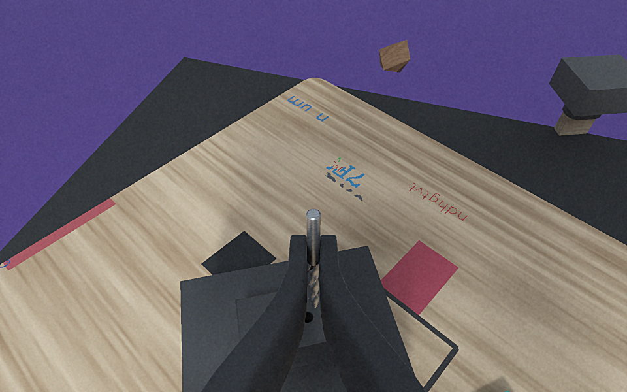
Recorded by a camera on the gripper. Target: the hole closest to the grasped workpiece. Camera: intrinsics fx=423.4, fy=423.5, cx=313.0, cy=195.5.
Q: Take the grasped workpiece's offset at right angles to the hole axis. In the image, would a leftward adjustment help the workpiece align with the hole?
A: Yes
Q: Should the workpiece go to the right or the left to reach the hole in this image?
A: The left
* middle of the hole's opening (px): (307, 317)
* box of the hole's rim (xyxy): [301, 311, 313, 322]
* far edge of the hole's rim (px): (307, 311)
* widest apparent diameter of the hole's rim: 11 px
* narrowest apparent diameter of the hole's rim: 11 px
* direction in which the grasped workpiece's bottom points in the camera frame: [0.00, 0.65, 0.76]
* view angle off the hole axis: 24°
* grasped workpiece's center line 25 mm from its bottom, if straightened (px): (313, 269)
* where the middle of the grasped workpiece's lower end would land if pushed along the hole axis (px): (313, 317)
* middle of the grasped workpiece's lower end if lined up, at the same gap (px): (307, 303)
